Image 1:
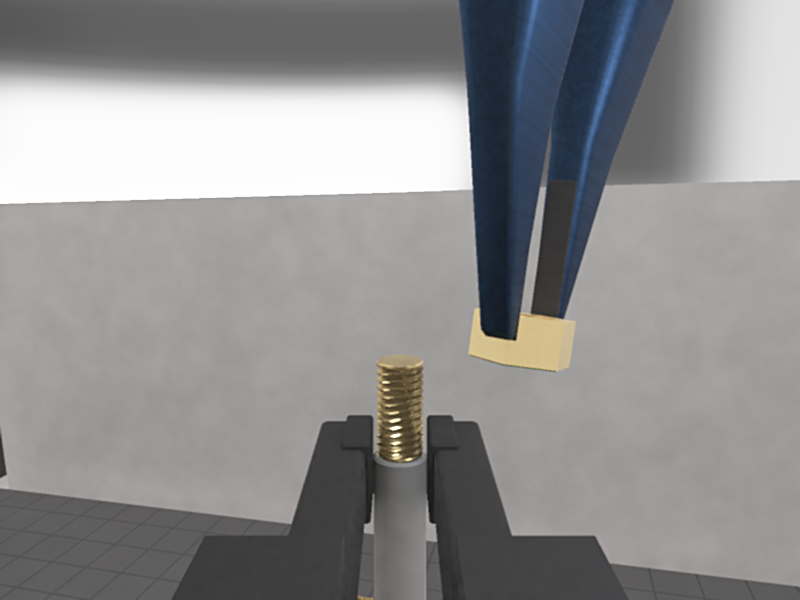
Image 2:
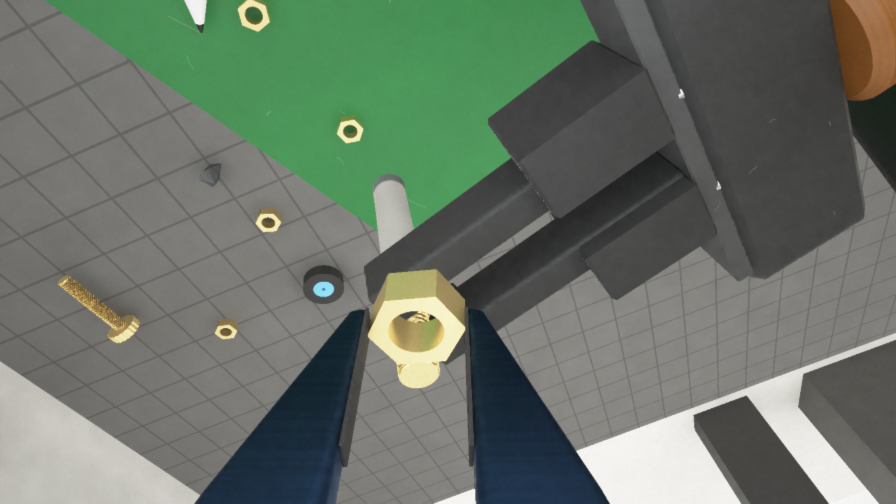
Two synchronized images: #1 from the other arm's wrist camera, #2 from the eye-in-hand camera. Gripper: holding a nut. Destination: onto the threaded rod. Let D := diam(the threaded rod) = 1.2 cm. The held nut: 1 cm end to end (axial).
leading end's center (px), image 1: (518, 361)
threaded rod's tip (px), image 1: (399, 360)
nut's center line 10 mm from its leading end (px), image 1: (525, 316)
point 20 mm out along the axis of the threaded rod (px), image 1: (399, 279)
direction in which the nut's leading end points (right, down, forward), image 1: [-0.13, 0.99, 0.04]
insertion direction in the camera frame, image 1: [0.00, 0.99, 0.16]
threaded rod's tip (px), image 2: (419, 375)
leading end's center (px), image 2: (418, 302)
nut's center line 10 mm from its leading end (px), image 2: (416, 331)
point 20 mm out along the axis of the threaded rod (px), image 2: (429, 437)
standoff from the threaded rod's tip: 4.4 mm
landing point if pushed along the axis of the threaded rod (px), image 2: (416, 290)
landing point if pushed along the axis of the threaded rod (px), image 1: (518, 381)
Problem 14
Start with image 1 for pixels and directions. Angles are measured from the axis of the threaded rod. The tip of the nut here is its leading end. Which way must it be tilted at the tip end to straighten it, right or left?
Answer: right
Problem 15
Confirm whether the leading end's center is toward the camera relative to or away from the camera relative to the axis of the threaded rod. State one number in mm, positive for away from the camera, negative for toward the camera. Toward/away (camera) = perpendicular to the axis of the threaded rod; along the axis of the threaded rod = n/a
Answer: -15.5
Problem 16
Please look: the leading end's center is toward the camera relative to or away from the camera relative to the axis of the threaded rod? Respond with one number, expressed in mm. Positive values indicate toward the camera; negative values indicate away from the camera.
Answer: 15.5
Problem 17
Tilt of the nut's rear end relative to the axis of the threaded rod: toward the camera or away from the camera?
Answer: away
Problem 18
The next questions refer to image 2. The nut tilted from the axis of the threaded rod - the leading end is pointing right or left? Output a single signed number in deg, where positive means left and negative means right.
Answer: -9.5
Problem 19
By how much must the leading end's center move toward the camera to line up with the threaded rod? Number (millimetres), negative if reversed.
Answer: -31.2
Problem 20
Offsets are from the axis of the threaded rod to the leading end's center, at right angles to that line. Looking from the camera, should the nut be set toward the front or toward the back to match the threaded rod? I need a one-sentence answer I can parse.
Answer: It should be set toward the back.
